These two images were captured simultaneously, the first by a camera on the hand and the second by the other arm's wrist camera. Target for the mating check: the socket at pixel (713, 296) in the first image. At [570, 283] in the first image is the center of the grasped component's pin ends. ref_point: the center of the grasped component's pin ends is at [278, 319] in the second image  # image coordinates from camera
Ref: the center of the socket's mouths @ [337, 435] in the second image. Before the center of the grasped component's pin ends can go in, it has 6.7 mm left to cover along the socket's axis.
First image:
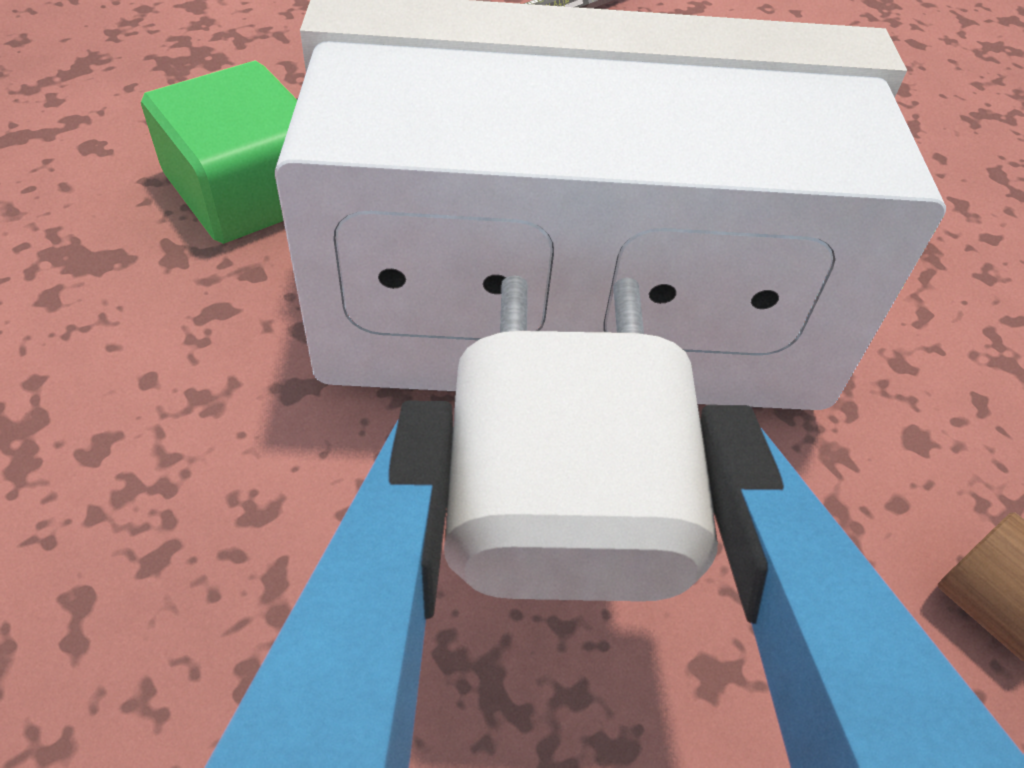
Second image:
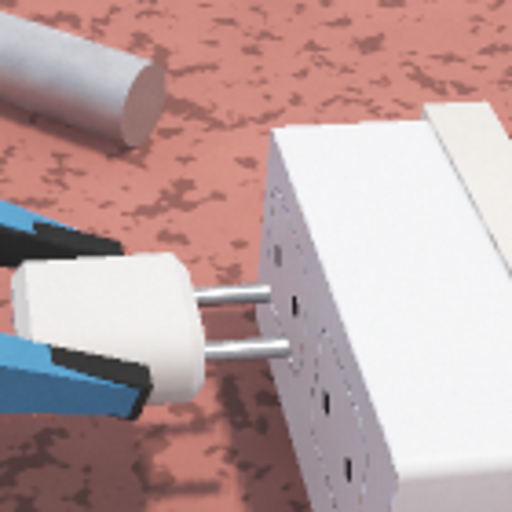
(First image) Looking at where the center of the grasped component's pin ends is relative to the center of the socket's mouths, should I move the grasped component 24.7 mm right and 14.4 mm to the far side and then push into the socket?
Not yet. Turn the grasped component 3 degrees clockwise, as seen from its tail end. Then make that move, and guide it straight in.

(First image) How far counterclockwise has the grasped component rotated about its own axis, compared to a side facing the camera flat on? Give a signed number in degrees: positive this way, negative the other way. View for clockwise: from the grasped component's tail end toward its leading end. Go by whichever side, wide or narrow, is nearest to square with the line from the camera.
-5
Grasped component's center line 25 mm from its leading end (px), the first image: [574, 398]
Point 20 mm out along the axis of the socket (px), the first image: [729, 380]
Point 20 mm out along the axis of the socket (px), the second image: [237, 443]
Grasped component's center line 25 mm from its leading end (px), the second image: [159, 327]
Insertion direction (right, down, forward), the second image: [0.98, -0.07, 0.17]
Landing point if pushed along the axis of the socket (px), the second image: [310, 316]
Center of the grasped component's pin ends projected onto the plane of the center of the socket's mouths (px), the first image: [569, 257]
